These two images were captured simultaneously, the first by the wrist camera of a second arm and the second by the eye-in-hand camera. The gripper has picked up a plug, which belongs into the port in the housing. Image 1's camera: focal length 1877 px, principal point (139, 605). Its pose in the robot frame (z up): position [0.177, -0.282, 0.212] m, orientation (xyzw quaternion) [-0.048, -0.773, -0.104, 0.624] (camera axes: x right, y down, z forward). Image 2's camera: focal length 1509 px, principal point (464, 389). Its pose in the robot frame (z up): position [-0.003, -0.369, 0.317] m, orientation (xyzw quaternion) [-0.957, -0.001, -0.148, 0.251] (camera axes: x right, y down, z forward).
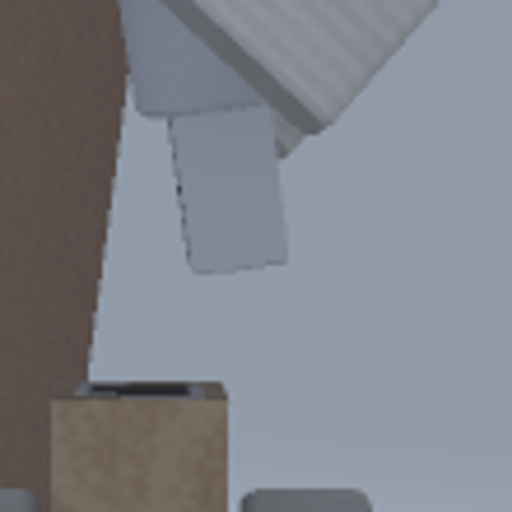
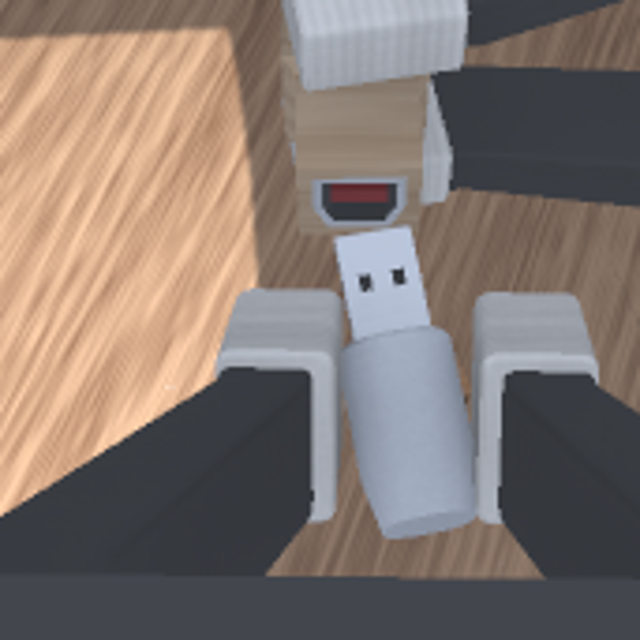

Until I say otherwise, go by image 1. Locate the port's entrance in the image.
(139, 390)
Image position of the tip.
(237, 261)
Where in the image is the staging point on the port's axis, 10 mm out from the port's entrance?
(139, 261)
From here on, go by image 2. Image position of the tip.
(372, 243)
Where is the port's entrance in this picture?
(359, 202)
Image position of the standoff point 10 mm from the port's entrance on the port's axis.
(361, 278)
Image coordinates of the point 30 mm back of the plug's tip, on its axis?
(427, 511)
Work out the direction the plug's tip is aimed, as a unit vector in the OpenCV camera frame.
[-0.20, -0.94, 0.27]
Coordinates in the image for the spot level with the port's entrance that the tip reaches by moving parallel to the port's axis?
(369, 165)
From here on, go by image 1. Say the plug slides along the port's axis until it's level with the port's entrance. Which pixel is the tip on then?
(235, 391)
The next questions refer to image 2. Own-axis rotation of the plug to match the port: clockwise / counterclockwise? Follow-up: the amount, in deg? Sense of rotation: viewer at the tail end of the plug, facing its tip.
clockwise, 2 degrees
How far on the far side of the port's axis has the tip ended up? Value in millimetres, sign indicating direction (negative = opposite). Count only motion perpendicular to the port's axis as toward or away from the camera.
-7
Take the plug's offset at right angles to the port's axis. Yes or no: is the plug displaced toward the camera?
Yes
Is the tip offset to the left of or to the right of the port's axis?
right
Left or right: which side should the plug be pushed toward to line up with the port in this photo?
left
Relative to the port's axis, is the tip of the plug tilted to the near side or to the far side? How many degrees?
near side, 9 degrees
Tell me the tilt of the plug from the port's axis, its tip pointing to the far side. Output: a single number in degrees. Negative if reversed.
-9
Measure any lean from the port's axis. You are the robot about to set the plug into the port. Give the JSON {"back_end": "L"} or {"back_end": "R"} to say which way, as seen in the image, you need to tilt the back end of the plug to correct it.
{"back_end": "L"}
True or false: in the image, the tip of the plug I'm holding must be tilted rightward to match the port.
True
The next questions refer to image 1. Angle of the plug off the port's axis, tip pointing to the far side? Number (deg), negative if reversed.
10
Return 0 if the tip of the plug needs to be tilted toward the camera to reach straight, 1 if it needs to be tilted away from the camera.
0
